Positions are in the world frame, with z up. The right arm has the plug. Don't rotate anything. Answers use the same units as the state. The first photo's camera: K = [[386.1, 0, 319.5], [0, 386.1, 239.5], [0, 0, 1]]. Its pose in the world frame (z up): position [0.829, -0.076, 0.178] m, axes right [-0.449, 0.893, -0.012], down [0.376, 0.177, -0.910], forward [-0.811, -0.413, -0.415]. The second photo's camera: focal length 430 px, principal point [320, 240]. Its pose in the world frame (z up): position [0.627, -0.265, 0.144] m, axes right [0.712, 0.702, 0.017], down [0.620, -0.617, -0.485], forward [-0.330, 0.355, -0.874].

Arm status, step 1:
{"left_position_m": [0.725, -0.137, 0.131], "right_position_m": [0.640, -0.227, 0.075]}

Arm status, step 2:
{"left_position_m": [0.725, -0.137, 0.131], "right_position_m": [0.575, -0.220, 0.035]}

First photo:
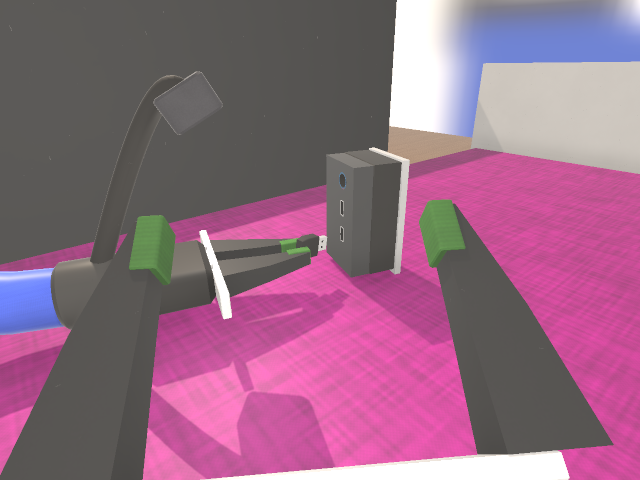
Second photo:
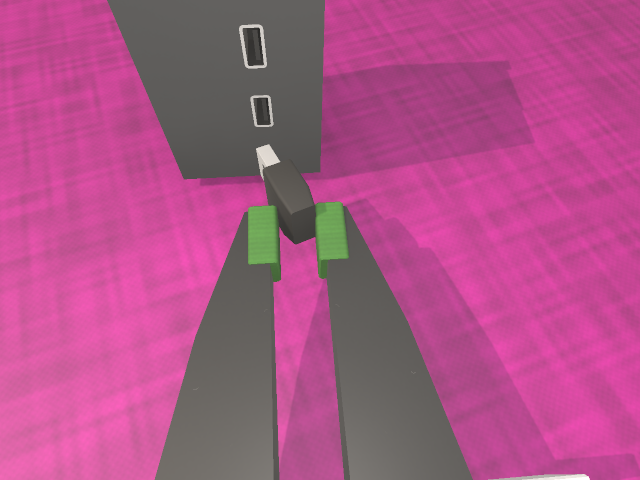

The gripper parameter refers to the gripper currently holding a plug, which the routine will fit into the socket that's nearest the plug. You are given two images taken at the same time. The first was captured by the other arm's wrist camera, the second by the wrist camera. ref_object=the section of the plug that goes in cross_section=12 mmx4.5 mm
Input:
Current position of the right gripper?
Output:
[0.575, -0.220, 0.035]
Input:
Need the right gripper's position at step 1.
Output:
[0.640, -0.227, 0.075]
